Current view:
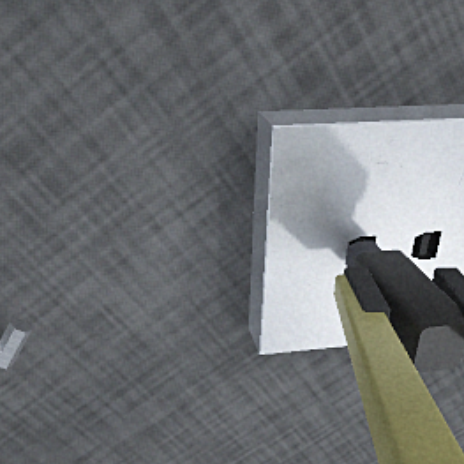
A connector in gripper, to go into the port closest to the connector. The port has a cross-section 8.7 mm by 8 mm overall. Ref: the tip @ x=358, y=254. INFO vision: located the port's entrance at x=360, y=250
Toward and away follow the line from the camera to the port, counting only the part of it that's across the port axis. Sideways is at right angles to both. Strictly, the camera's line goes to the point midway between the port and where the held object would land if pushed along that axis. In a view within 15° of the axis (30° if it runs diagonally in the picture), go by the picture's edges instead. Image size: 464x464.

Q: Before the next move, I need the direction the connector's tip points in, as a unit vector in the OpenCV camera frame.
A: [-0.17, -0.49, 0.85]
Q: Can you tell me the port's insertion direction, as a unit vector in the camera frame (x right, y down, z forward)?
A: [-0.17, -0.49, 0.85]
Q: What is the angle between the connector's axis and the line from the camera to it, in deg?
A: 36
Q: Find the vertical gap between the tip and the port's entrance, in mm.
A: 1.1
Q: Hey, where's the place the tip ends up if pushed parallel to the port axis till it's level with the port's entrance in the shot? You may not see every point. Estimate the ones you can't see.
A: x=356, y=252
